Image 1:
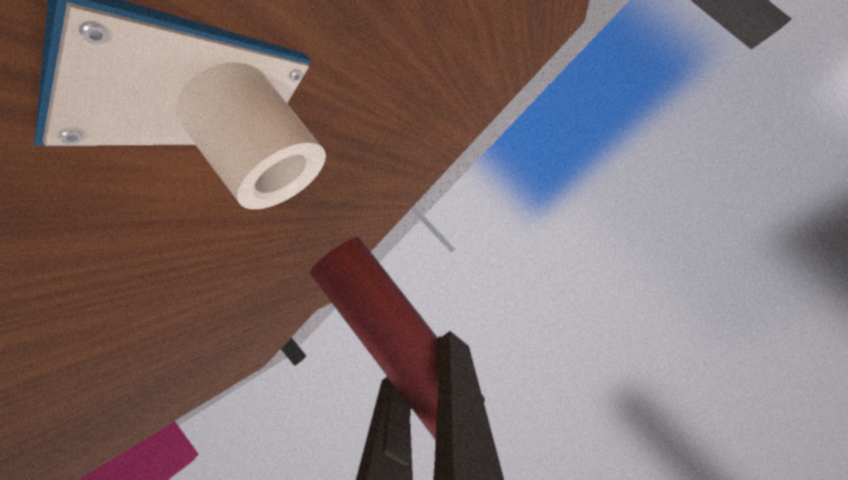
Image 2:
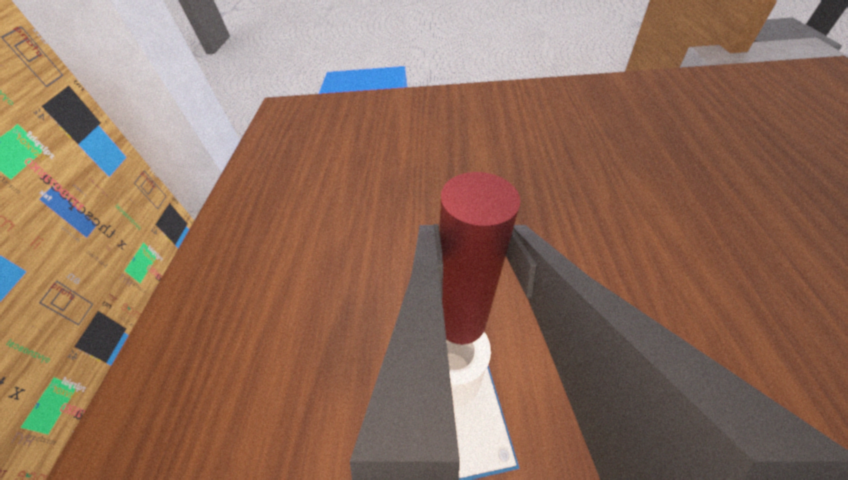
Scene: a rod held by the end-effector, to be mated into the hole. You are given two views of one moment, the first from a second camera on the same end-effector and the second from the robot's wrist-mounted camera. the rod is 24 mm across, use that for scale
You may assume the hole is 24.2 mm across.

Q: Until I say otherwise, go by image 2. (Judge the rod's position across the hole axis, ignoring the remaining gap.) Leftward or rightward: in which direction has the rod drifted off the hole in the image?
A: Rightward
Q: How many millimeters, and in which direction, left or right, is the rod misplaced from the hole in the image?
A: 1.3 mm, right
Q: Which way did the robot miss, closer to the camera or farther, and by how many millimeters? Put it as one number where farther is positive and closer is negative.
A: -5.0 mm
